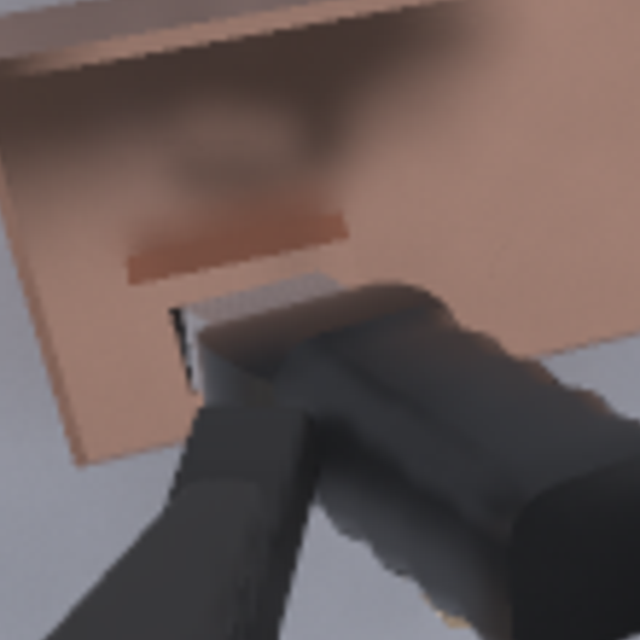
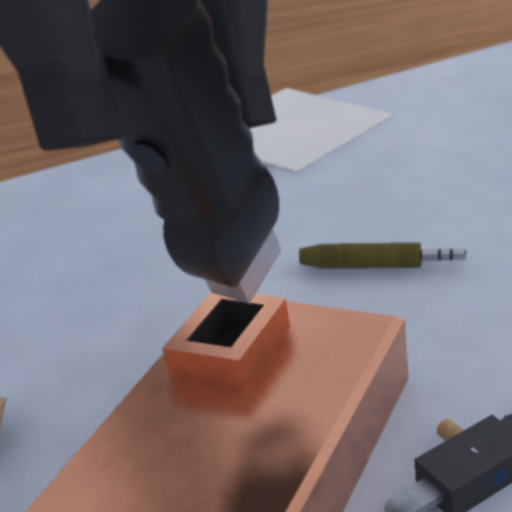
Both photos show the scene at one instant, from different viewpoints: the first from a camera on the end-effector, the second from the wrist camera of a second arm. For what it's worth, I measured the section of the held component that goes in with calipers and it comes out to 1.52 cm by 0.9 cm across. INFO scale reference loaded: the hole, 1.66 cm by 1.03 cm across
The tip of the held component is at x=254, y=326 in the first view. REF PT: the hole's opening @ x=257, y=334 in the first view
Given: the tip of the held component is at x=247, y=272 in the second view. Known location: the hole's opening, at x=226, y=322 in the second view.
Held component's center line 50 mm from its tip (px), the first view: x=504, y=490
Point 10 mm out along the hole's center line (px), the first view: x=264, y=373
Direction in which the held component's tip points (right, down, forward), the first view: [-0.63, -0.24, 0.73]
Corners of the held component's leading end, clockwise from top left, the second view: x=245, y=243, x=280, y=252, x=249, y=303, x=214, y=293
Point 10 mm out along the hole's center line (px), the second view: x=218, y=285
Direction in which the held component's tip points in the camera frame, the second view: [0.05, 0.54, 0.84]
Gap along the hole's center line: 14.5 mm
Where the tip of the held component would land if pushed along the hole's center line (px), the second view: x=257, y=327
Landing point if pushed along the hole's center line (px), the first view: x=244, y=272

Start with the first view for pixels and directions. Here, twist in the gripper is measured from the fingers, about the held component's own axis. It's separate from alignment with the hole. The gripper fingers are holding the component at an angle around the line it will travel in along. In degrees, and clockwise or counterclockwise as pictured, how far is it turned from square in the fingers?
4 degrees, counterclockwise

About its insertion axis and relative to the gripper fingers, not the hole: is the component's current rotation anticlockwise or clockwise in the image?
anticlockwise

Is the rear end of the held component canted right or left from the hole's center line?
Right

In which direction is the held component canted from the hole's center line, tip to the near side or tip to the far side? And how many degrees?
Far side, 3 degrees

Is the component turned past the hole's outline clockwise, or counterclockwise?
clockwise

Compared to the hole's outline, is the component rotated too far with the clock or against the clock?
with

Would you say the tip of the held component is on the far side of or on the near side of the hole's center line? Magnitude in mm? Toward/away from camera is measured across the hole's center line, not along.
Near side, 7.9 mm

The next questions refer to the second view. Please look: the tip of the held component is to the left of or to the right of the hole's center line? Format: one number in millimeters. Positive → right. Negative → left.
6.7

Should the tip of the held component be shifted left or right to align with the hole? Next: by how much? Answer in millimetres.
Left, 6.7 mm
